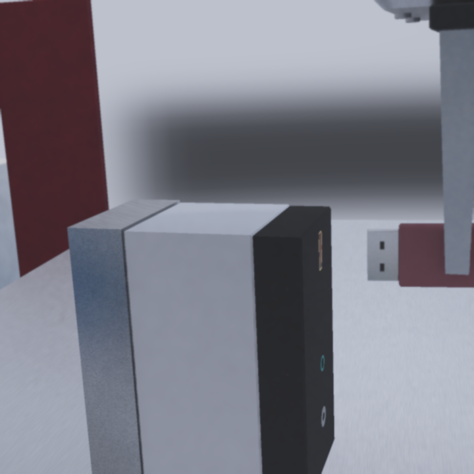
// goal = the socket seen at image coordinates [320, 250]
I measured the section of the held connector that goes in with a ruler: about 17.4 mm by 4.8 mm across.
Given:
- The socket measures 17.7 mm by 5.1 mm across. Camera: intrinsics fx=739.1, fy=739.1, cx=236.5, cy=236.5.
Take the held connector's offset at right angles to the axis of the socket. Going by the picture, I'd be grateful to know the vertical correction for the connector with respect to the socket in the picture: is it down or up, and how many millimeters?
Up, 1.0 mm
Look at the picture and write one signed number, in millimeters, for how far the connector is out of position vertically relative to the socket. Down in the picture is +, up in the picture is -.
+1.0 mm
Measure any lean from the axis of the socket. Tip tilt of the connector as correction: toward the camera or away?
As correction, the tip should be tilted 7° away from the camera.
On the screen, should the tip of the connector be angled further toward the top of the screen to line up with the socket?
Yes
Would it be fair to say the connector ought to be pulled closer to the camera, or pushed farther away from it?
pushed
